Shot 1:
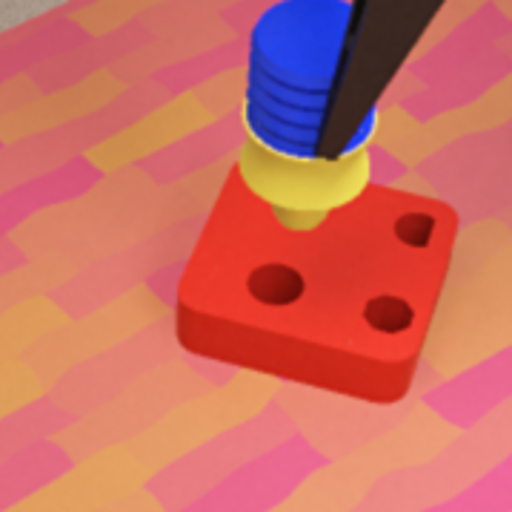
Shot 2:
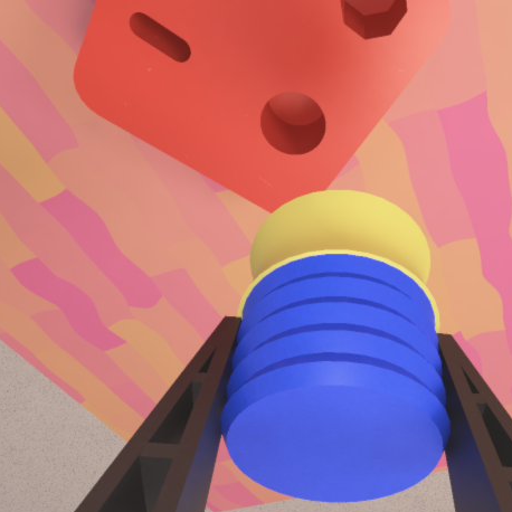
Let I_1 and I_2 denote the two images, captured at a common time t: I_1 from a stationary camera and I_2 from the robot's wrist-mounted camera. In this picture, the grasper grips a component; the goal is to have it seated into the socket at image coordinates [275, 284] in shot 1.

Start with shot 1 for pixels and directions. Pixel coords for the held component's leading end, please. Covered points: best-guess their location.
(299, 214)
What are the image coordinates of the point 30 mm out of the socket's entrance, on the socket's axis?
(280, 232)
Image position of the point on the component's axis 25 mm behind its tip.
(304, 163)
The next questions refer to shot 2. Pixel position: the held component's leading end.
(341, 215)
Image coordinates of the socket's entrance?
(293, 124)
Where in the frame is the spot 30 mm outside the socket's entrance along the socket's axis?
(286, 166)
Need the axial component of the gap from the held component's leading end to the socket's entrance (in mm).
58
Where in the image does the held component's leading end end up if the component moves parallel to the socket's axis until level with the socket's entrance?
(344, 126)
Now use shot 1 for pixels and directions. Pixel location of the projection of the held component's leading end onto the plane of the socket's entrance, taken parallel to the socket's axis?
(288, 317)
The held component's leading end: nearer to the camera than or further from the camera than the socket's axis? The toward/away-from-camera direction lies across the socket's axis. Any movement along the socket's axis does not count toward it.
nearer
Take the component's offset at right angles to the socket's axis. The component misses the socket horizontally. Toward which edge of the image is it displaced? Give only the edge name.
right
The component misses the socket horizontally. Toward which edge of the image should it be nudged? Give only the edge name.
left
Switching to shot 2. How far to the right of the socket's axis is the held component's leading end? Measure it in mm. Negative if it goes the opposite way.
+19
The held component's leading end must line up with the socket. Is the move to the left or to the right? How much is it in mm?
19 mm left
